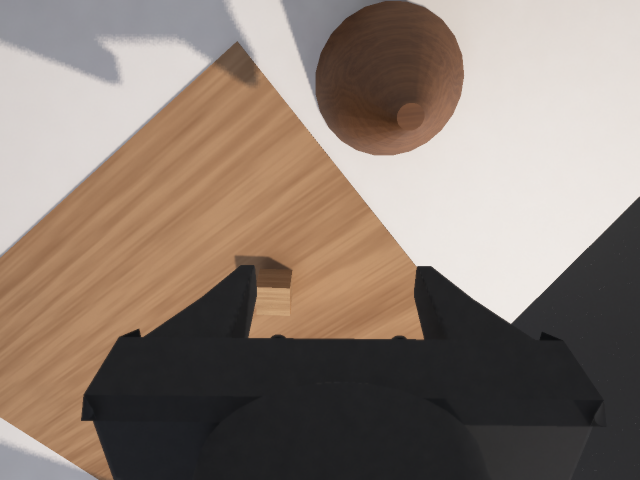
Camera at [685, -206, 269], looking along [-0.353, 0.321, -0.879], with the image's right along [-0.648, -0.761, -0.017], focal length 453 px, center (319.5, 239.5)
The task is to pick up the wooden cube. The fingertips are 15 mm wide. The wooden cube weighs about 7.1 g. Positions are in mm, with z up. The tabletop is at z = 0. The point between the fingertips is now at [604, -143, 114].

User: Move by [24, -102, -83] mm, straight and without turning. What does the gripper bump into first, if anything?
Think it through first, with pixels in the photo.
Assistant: Path of the gripper's tip: [335, 280] to [465, 38]
Height above the table: 114 mm to 31 mm
After 99 mm, a finger hits the cone at [364, 105].
Answer: The cone

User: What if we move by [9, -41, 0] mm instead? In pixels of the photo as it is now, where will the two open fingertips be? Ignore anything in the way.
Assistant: [316, 204] and [491, 205]

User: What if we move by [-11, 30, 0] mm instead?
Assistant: [225, 332] and [373, 333]

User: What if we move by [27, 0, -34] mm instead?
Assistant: [226, 200] and [368, 200]

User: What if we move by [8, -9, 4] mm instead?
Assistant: [256, 259] and [423, 260]
